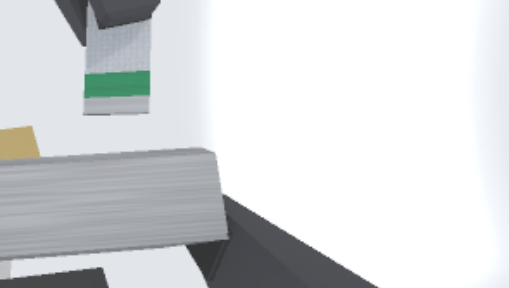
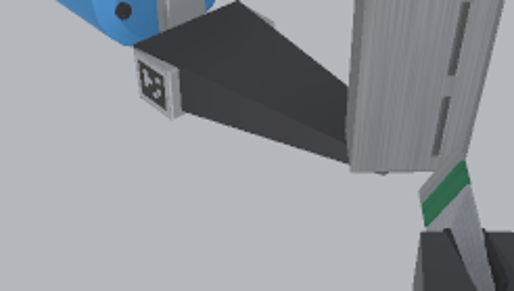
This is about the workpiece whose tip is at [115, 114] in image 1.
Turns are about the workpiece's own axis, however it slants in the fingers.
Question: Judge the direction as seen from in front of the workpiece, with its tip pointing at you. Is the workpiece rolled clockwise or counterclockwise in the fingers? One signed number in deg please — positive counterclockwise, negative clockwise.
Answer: 21.7
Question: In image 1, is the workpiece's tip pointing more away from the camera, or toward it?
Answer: toward
